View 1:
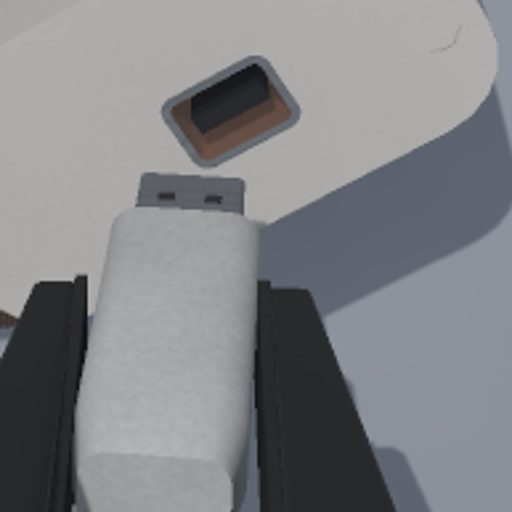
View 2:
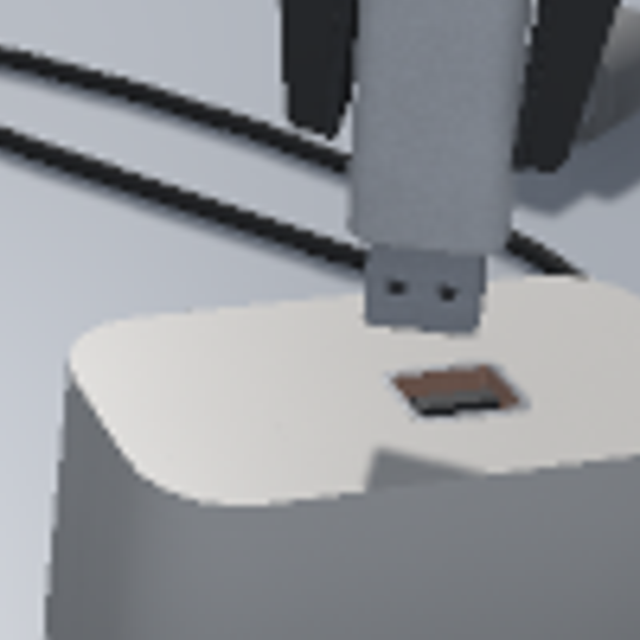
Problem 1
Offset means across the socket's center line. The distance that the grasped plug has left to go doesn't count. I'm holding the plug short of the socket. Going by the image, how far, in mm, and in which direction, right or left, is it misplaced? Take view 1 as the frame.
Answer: 4.8 mm, left
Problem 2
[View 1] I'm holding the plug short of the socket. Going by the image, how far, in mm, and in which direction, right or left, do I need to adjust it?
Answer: 4.8 mm, right
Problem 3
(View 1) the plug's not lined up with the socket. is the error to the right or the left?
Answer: to the left
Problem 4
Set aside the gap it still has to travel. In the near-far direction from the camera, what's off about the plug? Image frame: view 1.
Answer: It's too far from the camera.
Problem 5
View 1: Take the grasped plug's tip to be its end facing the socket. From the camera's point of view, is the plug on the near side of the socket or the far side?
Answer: The far side.
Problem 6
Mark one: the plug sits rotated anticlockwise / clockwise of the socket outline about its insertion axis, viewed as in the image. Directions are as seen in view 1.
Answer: clockwise
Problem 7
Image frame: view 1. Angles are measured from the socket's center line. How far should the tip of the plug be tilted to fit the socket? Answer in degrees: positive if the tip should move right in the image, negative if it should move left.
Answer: -5°
